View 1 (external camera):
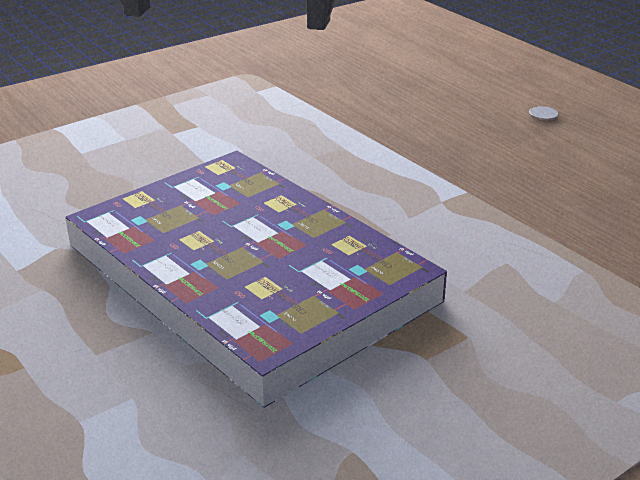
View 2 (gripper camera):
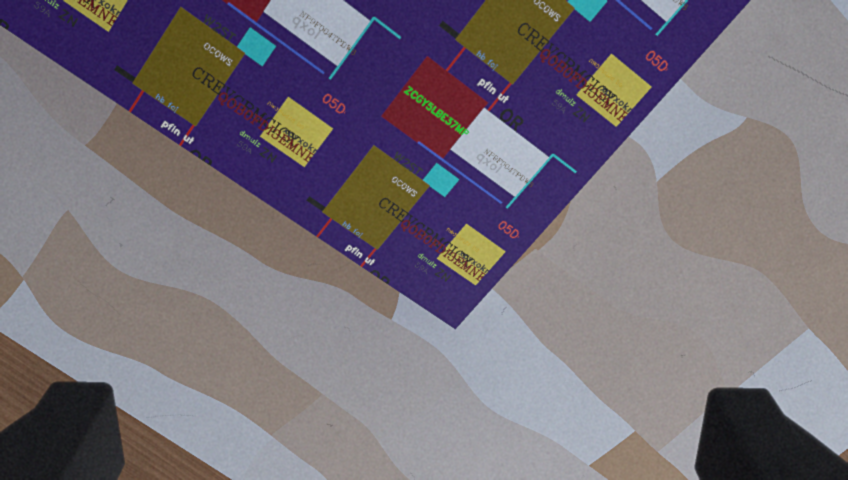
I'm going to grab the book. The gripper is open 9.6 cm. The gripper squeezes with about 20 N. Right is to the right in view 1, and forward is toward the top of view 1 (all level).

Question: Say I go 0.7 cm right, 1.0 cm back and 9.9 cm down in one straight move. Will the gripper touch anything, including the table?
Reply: No
